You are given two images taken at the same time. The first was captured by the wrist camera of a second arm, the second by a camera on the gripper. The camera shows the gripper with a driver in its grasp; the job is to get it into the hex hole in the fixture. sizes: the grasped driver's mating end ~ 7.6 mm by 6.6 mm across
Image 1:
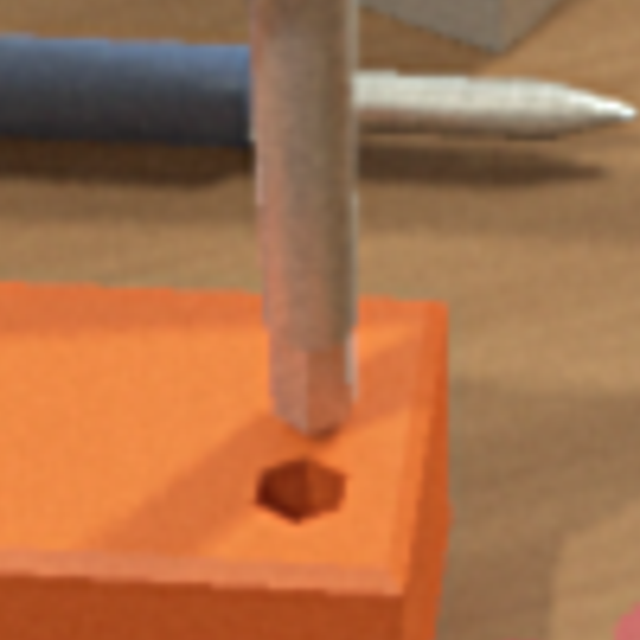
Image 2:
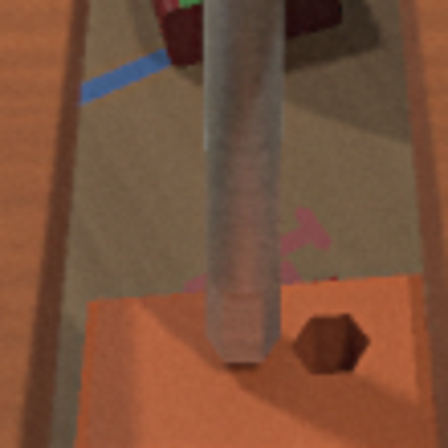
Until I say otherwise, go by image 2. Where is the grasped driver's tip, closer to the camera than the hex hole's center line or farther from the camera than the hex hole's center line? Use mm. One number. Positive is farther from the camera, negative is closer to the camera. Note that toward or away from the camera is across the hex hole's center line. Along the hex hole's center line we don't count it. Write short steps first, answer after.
Image 2: tip at (243, 339), hex hole at (330, 344)
Image 1: tip at (313, 403), hex hole at (300, 490)
Let g be the gap along the axis, d the offset away from image 2's camera, and s the offset to the right in image 2
s ≈ -8.8 mm
In image 2 it looks 1.6 mm out along the axis: 0.66 g + 0.75 d + 0.02 s = 1.6
In image 1 it looks 1.5 mm across the axis (right is positive): 1.0 d - 0.05 s = 1.5
Solving: g = 1.5 mm, d = 1.1 mm
So: 1.1

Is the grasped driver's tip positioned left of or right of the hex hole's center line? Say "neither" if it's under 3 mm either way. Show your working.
Tip at (243, 339), hex hole at (330, 344)
Gap along the axis ≈ 1.6 mm
Pushed straight in, it lands at (245, 351)
Its miss has a component of 85.4 px left
Scale that way ≈ 9.76 px/mm
Offset = 85.4 / 9.76 = 8.8 mm
So: Left

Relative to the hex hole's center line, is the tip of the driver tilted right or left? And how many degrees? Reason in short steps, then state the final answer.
Tip at (243, 339)
30 mm back along its center line: (243, 107)
If it were straight, that would be at (207, 116)
The difference has a component of 37.1 px right
At about 10.31 px/mm, that's 37.1 / 10.31 = 3.6 mm
Its top leans asin(3.6 / 30) = 7° that way, so its tip points left
So: 7° left
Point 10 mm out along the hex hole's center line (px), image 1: (295, 394)
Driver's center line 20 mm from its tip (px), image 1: (307, 223)
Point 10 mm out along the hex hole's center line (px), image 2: (320, 272)
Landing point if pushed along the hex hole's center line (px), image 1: (314, 418)
